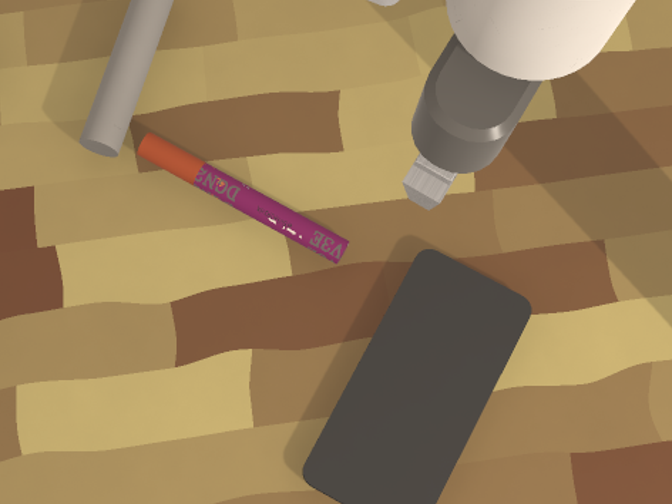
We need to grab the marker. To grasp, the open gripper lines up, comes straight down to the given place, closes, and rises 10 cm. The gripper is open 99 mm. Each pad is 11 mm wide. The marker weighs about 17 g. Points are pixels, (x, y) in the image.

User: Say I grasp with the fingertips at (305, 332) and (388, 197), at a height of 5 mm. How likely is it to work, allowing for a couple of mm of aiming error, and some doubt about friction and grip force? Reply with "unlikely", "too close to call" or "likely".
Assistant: too close to call
